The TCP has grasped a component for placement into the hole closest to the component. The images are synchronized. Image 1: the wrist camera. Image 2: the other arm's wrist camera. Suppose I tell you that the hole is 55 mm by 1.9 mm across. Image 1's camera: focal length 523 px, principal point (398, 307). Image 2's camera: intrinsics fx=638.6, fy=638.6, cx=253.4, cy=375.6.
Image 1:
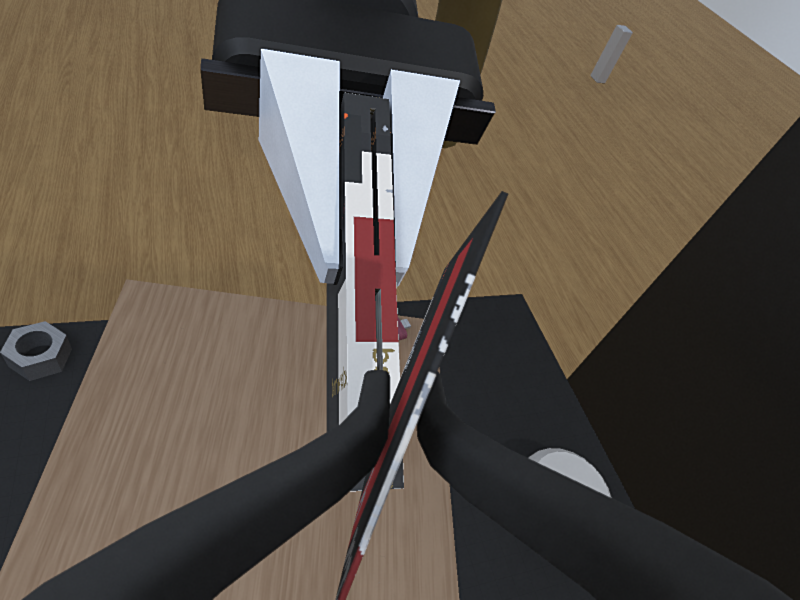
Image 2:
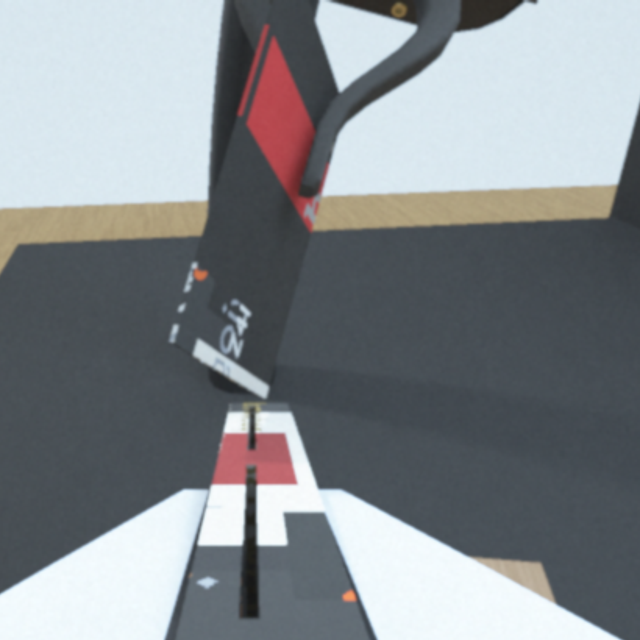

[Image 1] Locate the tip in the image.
(410, 357)
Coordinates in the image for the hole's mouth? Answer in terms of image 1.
(380, 375)
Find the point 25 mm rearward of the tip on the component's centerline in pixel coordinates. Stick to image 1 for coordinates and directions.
(411, 364)
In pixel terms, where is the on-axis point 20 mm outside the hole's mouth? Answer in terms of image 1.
(397, 364)
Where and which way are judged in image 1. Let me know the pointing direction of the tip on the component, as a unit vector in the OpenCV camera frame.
[0.01, 0.04, 1.00]
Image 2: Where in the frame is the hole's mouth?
(252, 423)
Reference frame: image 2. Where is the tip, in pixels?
(225, 375)
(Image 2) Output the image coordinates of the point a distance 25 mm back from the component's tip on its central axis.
(254, 272)
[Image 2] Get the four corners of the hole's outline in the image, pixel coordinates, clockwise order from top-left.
(248, 406), (255, 406), (256, 449), (246, 449)
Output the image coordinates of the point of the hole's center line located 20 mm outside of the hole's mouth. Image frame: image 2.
(252, 338)
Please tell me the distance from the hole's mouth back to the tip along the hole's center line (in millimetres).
11.7
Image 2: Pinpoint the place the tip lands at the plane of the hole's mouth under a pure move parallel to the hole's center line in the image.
(225, 426)
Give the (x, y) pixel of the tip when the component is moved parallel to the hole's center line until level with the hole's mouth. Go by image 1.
(399, 364)
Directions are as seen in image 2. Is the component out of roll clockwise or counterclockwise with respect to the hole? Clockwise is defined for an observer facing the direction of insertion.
Clockwise
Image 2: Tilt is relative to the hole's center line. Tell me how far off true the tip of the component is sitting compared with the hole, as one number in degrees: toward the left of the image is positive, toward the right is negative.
16°
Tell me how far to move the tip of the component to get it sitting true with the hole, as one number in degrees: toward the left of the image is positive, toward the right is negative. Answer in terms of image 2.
-16°
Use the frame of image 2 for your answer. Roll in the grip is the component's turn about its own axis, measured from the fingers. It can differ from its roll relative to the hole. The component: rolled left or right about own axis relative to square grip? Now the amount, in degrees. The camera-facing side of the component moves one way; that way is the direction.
22 degrees left
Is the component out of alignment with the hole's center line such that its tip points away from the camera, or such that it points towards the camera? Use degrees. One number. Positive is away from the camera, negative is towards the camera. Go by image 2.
-14
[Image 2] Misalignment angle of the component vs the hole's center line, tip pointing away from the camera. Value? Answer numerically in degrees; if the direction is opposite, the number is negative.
-14
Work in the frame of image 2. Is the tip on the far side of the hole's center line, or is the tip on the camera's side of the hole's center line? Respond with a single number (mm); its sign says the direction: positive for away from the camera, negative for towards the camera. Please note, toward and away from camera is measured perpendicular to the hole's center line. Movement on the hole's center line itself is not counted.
-3.2
